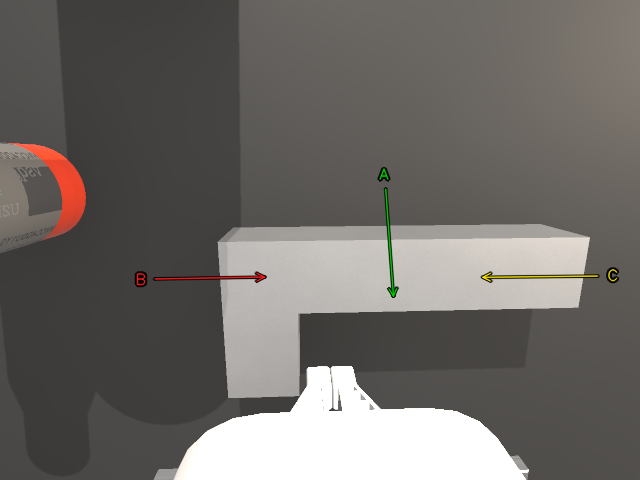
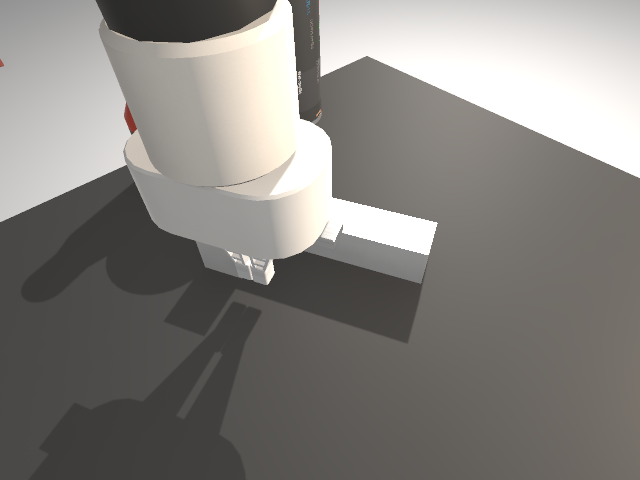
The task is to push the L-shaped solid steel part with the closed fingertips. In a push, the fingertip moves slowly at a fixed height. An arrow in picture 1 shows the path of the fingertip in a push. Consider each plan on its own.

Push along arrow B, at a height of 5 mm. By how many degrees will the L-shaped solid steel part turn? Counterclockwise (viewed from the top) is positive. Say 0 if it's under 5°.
0

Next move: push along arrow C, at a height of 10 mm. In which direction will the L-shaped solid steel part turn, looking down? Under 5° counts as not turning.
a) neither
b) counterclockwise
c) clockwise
a
